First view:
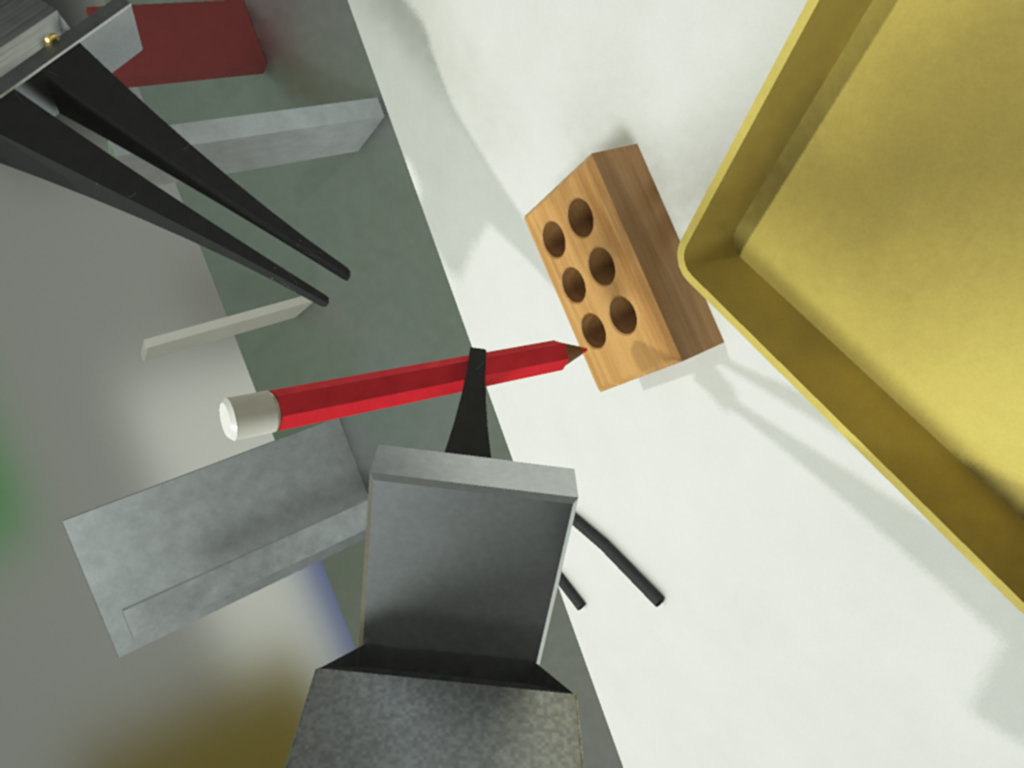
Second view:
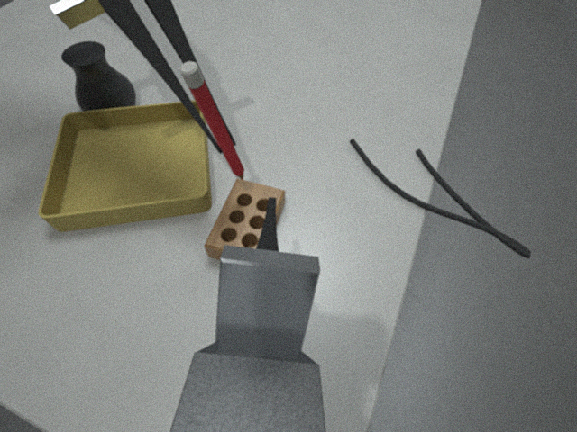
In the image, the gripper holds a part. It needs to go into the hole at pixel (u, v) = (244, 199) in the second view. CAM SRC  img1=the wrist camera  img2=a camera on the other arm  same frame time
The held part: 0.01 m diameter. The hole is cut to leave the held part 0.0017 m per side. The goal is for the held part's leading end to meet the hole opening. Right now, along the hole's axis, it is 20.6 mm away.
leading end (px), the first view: (586, 349)
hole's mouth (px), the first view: (621, 315)
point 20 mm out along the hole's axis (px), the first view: (577, 332)
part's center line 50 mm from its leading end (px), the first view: (457, 374)
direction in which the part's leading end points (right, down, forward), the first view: [0.79, -0.17, 0.59]
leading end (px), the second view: (242, 179)
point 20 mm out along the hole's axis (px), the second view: (242, 186)
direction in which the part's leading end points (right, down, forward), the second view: [0.14, 0.44, 0.89]
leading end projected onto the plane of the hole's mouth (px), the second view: (245, 193)
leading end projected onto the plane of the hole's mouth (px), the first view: (632, 331)
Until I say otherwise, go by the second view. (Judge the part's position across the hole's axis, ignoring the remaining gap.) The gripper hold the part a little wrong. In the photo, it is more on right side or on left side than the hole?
Right side
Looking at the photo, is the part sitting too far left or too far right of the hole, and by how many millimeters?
Too far right, 1 mm
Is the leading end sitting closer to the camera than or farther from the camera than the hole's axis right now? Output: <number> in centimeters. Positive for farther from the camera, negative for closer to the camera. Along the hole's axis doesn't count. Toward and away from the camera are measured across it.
0.6
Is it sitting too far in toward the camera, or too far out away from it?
Too far out away from it
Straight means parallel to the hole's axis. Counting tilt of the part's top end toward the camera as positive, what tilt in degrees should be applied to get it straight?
-3.5°
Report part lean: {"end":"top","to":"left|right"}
{"end":"top","to":"left"}
